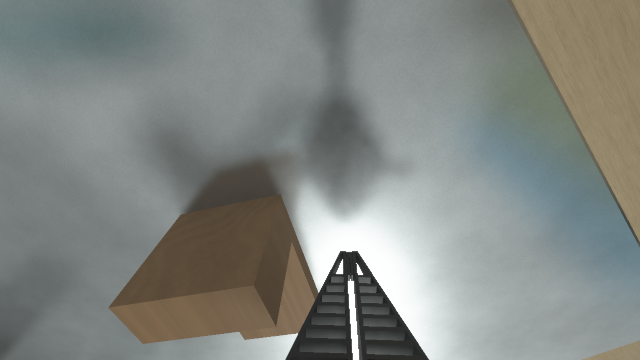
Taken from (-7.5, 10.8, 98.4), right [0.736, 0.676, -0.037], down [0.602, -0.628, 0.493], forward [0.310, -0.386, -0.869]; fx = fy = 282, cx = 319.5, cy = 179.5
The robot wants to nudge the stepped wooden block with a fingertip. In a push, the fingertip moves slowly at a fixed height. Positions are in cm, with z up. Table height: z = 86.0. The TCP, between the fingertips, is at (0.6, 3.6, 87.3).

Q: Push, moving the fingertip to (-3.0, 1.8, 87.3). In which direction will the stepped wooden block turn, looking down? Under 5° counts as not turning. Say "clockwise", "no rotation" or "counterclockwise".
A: counterclockwise

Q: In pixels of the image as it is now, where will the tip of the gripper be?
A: (273, 236)

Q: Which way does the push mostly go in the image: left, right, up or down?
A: left
